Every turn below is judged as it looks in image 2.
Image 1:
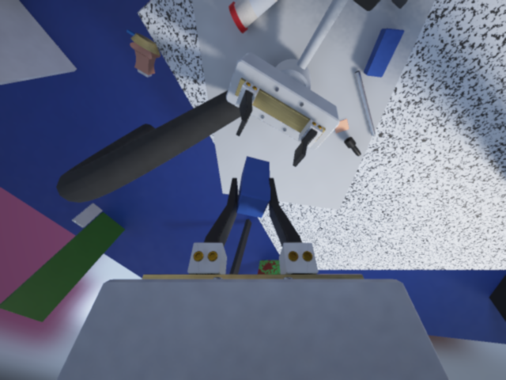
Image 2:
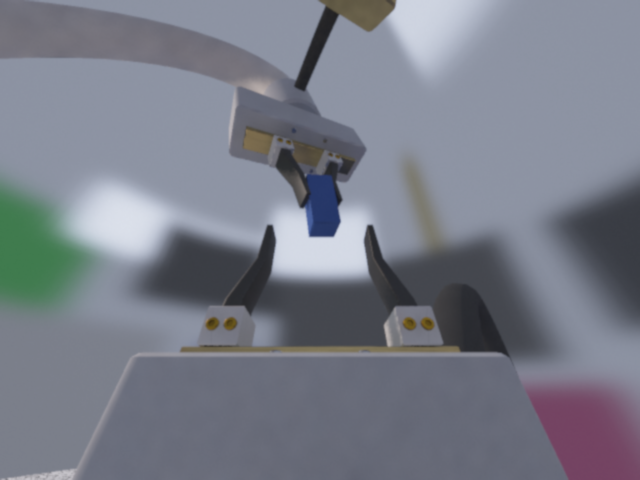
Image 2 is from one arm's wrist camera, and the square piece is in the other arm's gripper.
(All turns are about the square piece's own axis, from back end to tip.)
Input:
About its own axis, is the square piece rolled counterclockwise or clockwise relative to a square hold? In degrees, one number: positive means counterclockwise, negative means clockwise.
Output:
14.7
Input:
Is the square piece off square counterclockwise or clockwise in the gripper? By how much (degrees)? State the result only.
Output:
14.7° counterclockwise
